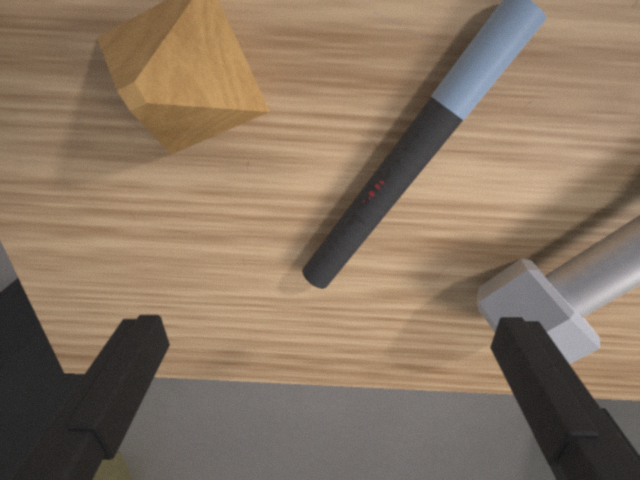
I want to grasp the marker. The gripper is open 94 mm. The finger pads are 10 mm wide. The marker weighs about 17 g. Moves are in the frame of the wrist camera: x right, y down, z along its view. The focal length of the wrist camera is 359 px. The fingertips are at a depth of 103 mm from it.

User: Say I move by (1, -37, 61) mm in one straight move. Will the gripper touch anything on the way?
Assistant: No.

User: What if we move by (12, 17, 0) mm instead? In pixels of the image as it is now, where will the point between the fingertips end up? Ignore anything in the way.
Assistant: (370, 391)

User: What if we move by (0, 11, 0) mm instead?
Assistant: (328, 369)
